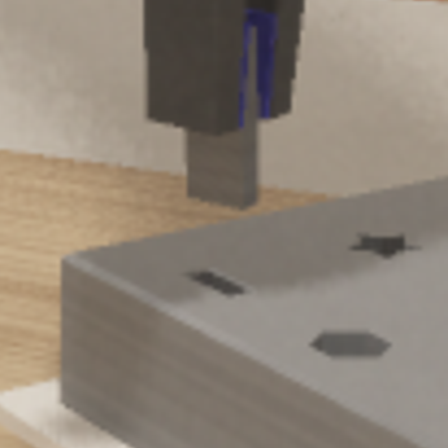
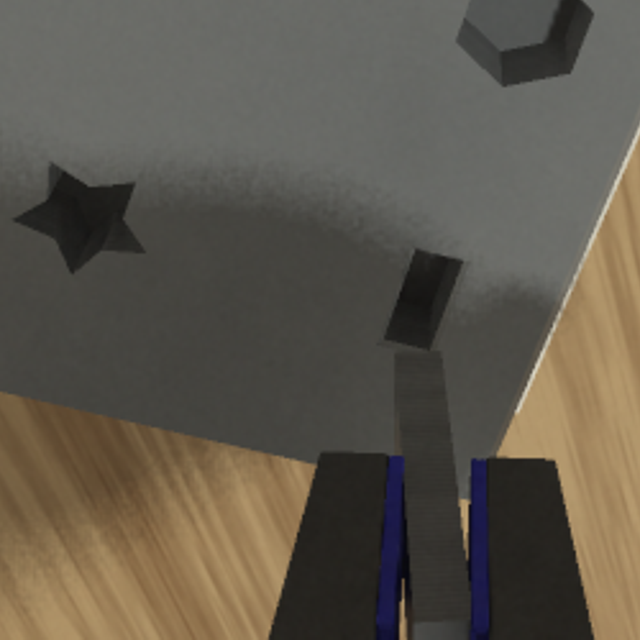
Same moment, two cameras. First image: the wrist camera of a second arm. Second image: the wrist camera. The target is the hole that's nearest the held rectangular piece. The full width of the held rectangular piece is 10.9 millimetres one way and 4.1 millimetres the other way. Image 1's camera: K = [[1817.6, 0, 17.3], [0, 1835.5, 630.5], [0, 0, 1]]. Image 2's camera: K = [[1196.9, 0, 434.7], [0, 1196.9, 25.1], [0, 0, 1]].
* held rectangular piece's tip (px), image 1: (223, 200)
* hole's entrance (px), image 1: (219, 281)
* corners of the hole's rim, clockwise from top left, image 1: (184, 273), (209, 268), (254, 289), (229, 295)
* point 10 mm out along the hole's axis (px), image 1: (222, 218)
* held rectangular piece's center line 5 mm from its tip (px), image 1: (222, 168)
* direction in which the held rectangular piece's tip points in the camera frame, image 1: [0.09, 0.84, 0.54]
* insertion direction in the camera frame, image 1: [0.00, 0.87, 0.50]
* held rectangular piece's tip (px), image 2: (417, 398)
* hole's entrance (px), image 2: (422, 304)
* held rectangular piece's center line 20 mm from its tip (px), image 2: (434, 596)
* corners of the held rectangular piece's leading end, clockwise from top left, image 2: (394, 352), (441, 350), (438, 441), (393, 443)
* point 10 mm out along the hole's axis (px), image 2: (419, 374)
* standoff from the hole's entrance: 13 mm
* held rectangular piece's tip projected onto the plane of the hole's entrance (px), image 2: (420, 305)
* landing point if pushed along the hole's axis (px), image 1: (218, 280)

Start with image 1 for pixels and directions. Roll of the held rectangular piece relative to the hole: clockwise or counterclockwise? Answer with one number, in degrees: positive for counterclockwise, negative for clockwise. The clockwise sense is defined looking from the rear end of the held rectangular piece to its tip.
15.5

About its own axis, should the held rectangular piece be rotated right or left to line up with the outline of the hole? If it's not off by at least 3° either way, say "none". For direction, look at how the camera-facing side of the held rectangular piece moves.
left

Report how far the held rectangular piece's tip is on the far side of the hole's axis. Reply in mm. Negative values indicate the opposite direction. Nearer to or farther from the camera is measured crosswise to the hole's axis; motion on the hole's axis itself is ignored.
0

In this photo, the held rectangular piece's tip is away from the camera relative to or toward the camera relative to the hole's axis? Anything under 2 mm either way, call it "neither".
neither

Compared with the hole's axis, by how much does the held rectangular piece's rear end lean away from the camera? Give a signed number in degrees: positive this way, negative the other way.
-3.4

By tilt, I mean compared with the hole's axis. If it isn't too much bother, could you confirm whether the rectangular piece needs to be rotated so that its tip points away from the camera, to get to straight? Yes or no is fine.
No

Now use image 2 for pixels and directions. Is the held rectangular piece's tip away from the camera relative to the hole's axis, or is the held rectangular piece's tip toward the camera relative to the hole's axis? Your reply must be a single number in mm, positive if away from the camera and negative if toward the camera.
0
